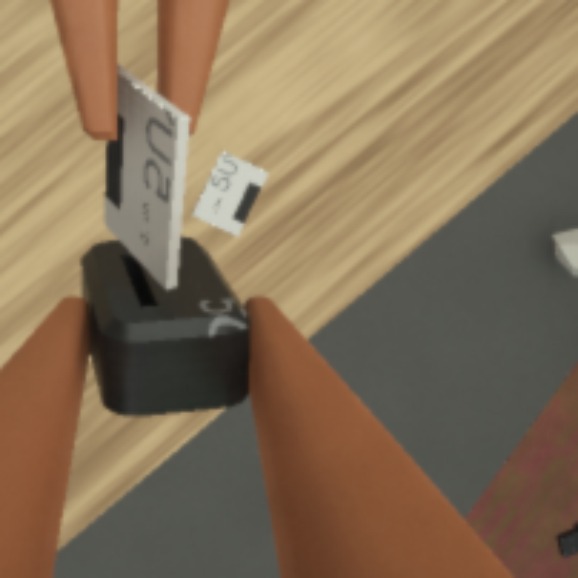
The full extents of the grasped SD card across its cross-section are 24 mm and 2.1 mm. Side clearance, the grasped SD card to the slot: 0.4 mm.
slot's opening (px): [138, 278]
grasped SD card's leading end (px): [138, 254]
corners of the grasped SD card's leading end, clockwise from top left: [104, 225], [114, 222], [176, 288], [165, 290]
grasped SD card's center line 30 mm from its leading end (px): [146, 101]
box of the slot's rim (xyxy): [121, 253, 158, 306]
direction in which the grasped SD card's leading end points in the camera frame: [-0.06, 0.87, 0.49]
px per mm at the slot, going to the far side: 2.1
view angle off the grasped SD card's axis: 58 deg
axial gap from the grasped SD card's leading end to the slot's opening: 4.7 mm
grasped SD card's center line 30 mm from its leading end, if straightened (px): [136, 90]
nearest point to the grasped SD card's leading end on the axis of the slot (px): [138, 254]
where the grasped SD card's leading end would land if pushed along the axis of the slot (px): [138, 279]

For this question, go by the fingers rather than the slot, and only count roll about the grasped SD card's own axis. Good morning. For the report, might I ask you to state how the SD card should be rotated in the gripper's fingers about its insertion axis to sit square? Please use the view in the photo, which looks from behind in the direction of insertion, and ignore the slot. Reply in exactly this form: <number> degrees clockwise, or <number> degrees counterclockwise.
23 degrees clockwise

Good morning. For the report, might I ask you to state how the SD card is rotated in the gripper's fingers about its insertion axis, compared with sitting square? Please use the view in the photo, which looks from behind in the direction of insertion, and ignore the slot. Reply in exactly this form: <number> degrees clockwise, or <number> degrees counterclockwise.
23 degrees counterclockwise

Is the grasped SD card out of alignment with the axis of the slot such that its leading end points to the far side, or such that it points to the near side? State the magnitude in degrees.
far side, 11 deg

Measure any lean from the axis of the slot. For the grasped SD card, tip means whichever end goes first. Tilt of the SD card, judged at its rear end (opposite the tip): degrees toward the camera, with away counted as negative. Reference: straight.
11°

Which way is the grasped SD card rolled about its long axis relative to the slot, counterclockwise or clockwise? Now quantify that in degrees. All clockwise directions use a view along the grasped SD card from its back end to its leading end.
counterclockwise, 19 deg

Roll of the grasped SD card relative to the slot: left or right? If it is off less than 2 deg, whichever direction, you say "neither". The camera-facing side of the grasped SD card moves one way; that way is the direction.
right

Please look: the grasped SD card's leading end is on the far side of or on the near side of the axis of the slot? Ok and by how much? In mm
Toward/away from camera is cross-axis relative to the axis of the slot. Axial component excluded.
near side, 0.4 mm

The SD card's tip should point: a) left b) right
b

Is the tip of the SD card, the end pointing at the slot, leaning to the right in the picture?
No
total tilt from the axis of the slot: 12 deg
